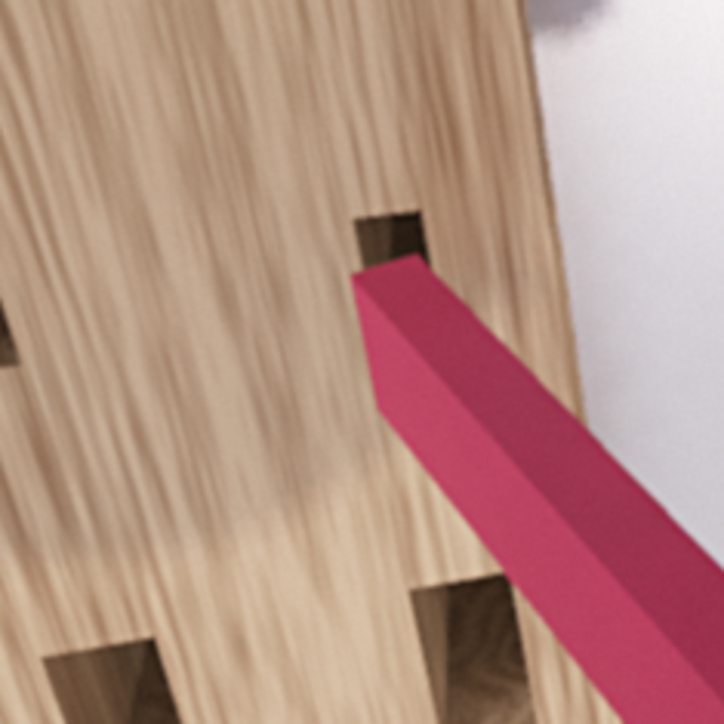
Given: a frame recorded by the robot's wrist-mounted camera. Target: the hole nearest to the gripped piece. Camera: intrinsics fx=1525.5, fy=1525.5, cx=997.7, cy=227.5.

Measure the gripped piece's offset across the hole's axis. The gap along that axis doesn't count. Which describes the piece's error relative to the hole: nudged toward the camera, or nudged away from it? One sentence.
It's nudged toward the camera.
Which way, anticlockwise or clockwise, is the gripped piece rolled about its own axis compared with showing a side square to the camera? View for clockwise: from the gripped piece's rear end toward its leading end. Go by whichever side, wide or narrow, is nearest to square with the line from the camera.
clockwise
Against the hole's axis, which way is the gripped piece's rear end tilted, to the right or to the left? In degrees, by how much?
21° right
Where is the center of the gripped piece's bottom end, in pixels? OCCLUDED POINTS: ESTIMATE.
(393,328)
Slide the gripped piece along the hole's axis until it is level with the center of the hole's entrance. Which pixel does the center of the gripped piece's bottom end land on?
(398,272)
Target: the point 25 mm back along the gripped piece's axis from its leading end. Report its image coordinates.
(518,472)
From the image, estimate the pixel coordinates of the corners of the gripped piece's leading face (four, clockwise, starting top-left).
(358,276), (404,262), (426,377), (381,392)
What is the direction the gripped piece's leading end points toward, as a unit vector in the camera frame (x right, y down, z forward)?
[-0.63, -0.36, 0.69]
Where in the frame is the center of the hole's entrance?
(399,280)
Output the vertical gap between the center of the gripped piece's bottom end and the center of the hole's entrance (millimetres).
10.3
